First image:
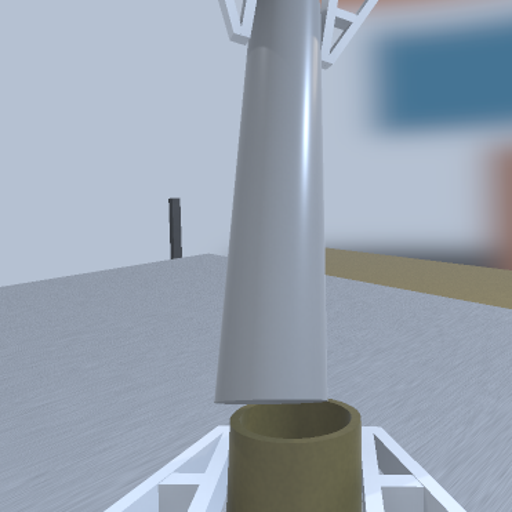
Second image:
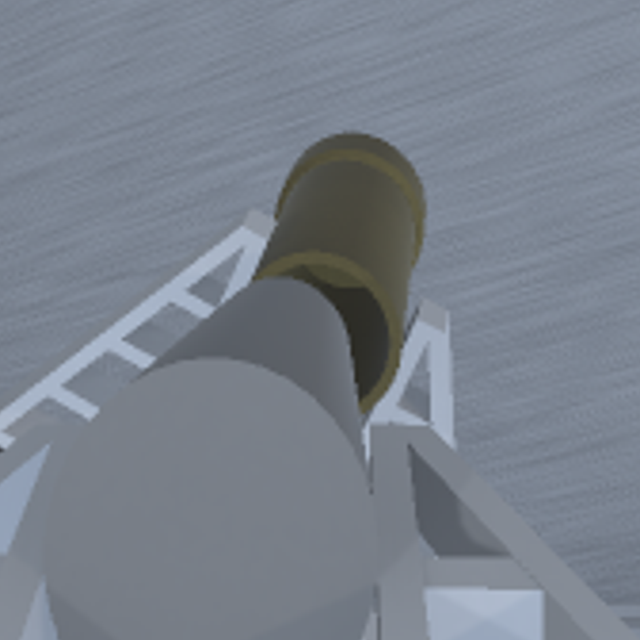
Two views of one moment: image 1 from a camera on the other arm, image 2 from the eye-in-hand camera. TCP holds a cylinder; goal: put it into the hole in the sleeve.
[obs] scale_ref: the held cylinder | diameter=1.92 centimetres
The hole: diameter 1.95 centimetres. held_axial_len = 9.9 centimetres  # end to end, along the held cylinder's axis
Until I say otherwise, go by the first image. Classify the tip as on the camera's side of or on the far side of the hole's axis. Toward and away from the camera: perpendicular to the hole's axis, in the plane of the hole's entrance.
Camera's side
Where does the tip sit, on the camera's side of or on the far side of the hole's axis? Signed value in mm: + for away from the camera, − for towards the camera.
-3
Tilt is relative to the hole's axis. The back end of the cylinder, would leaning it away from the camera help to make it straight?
No
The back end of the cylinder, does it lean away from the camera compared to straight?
Yes
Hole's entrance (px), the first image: [296, 416]
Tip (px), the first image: [271, 402]
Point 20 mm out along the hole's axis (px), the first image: [297, 299]
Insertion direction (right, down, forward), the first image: [0.00, 0.99, -0.17]
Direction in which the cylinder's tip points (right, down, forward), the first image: [0.02, 0.87, -0.48]
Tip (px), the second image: [278, 355]
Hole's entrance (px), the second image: [317, 337]
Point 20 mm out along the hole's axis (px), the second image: [297, 409]
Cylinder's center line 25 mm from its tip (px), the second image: [269, 379]
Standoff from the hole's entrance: 3 mm
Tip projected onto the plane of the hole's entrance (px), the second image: [282, 344]
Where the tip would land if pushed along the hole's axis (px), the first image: [271, 422]
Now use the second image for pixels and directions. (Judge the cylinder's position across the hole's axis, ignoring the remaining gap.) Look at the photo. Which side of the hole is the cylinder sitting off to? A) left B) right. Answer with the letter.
A
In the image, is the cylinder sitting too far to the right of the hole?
No
